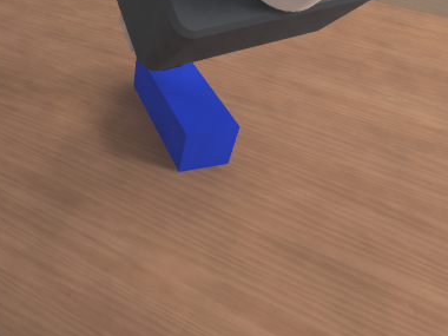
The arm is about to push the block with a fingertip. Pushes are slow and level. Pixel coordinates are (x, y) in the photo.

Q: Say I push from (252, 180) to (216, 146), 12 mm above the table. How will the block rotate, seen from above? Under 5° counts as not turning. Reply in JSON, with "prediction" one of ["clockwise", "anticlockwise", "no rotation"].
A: {"prediction": "no rotation"}
